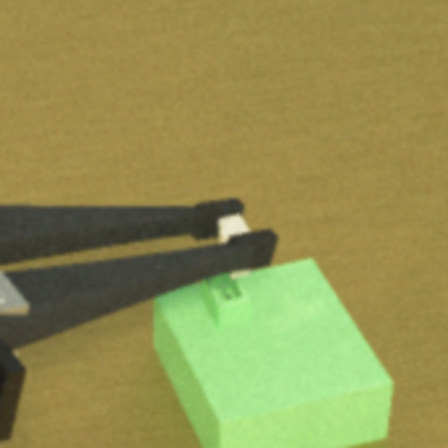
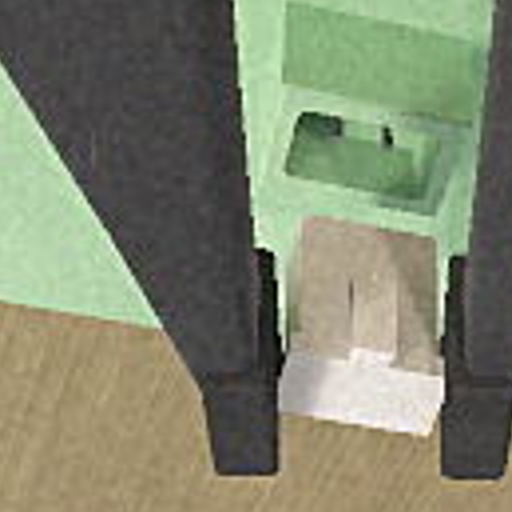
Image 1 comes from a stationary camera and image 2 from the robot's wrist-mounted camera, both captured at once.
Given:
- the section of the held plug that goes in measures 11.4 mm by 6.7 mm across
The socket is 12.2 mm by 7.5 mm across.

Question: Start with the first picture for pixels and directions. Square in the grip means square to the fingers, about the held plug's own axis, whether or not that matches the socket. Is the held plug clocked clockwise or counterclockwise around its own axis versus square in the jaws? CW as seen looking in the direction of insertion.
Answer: Clockwise

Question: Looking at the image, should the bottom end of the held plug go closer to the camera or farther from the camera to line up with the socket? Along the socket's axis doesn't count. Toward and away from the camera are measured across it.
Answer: Closer

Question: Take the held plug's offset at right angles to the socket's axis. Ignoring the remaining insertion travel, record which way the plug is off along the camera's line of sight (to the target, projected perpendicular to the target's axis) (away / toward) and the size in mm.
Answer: Away, 1.7 mm

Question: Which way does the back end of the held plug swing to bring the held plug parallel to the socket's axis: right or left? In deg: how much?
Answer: 0°

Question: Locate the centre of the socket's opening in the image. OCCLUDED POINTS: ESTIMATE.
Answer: (226, 287)

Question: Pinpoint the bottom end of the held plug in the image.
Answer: (234, 265)

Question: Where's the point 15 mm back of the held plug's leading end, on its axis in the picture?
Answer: (236, 229)

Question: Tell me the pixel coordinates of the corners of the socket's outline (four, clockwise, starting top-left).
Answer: (208, 277), (230, 272), (244, 296), (222, 301)

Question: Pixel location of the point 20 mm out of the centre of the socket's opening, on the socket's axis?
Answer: (228, 239)

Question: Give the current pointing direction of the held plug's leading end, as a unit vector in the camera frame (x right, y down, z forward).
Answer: [0.07, 0.80, 0.59]

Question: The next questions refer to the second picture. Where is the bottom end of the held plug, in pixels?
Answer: (361, 250)

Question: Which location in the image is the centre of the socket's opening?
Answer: (362, 156)

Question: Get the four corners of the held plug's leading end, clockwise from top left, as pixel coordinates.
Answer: (302, 209), (438, 235), (418, 290), (285, 266)

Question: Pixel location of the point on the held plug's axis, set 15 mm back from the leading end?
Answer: (360, 392)

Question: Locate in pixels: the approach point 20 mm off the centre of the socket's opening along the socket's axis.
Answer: (360, 341)

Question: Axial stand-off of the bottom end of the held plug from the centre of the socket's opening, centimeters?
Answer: 0.76 cm

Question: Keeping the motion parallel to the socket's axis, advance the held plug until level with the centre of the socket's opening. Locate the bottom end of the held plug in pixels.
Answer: (362, 183)

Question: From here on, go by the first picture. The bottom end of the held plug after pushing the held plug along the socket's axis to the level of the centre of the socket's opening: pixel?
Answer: (234, 283)
